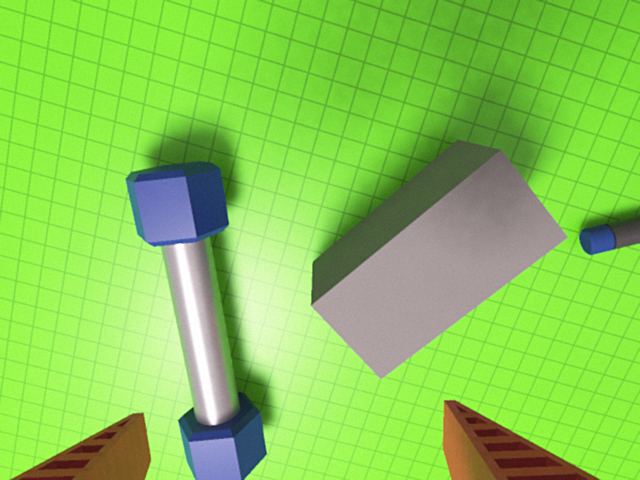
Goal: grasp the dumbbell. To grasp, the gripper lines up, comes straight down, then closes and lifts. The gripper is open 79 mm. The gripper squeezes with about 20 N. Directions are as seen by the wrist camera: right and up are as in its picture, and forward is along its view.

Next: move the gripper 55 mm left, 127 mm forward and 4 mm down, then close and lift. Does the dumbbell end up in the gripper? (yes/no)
yes
